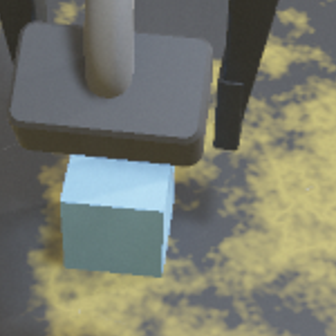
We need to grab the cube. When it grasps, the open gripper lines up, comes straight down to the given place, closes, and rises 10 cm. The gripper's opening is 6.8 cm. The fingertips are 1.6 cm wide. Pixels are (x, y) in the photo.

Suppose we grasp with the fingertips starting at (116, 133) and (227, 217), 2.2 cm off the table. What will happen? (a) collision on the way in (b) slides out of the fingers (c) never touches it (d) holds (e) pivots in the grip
b
